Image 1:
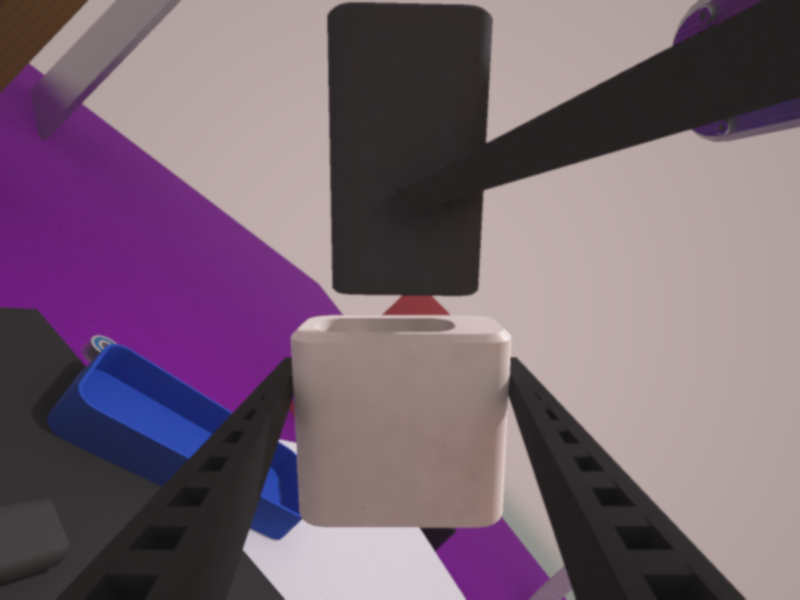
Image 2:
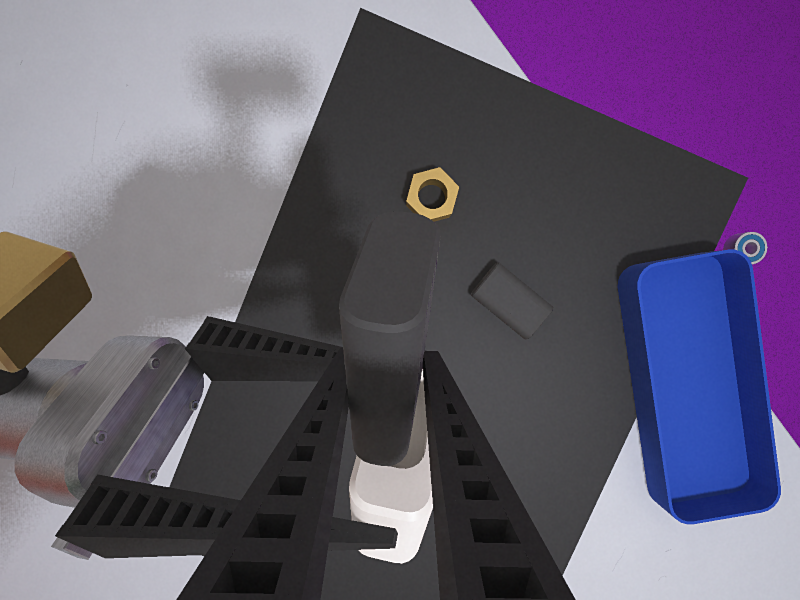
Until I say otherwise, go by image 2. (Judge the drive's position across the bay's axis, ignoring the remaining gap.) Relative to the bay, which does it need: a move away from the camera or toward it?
away
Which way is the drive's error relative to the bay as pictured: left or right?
Left
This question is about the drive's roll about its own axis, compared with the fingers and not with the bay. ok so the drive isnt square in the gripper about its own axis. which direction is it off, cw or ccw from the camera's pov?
cw
